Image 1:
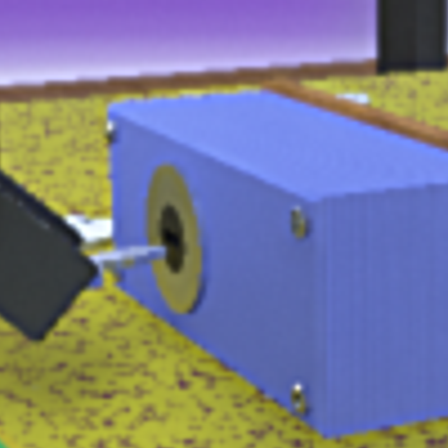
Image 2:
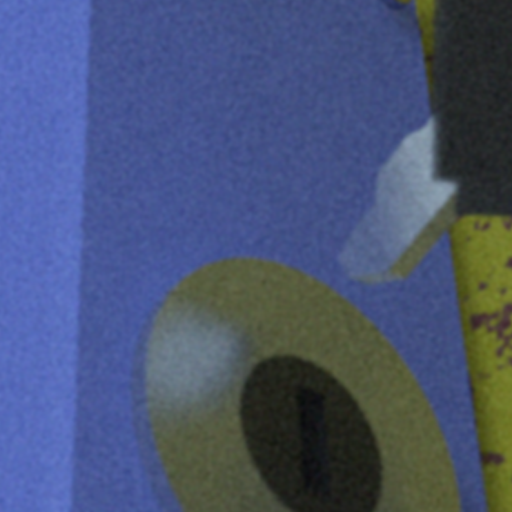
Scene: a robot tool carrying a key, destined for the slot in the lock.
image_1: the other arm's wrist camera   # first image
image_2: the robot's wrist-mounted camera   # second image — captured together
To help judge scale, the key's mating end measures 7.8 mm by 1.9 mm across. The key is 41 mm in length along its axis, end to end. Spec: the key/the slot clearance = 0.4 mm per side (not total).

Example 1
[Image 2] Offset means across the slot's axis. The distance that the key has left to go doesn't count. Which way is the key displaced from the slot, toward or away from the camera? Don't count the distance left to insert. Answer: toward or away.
away

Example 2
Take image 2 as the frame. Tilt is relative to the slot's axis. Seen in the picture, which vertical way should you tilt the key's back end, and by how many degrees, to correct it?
Down, 15°

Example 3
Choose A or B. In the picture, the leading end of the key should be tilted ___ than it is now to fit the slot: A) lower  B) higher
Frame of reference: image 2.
B

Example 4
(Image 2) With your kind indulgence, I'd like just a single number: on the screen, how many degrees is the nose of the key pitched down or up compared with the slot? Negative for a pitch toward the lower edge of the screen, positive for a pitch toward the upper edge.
-15°

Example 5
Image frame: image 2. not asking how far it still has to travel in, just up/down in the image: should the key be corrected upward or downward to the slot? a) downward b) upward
a

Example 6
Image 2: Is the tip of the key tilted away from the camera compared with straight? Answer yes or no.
no

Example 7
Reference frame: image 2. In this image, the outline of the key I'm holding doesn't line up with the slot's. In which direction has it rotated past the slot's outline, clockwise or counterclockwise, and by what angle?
Counterclockwise, 3°.

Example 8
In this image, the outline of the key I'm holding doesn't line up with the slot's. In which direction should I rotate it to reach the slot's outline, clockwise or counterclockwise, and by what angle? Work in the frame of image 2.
Clockwise, 3°.
